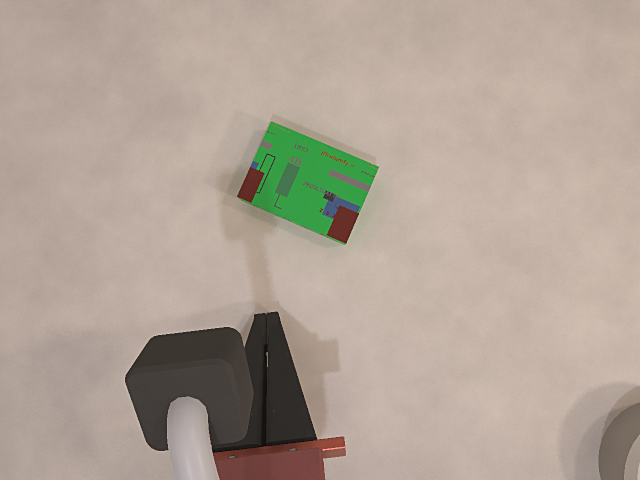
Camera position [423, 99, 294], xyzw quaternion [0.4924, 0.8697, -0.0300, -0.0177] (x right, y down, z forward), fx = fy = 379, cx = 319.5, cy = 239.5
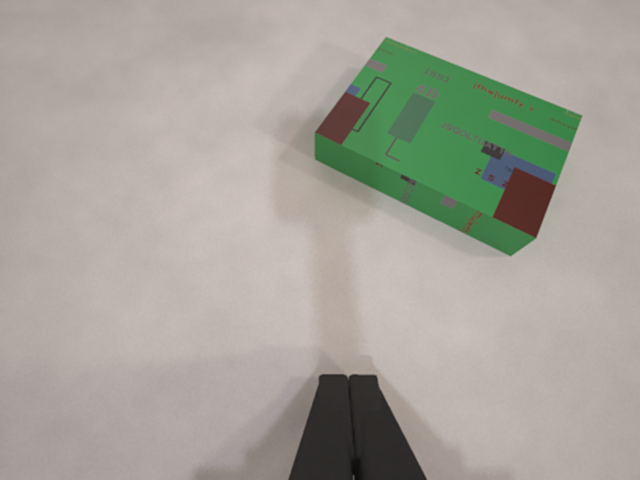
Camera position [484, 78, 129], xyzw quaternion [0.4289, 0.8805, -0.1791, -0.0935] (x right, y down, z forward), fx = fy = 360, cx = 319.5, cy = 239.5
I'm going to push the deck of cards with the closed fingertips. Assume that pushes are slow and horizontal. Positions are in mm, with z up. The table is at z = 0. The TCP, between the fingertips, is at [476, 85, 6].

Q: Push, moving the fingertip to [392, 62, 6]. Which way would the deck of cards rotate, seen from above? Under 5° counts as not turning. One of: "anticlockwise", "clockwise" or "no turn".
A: no turn

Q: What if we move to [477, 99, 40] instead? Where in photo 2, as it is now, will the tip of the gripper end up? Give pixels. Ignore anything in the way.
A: [407, 429]

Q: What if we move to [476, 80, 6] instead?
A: [335, 377]

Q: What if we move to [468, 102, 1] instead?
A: [403, 403]
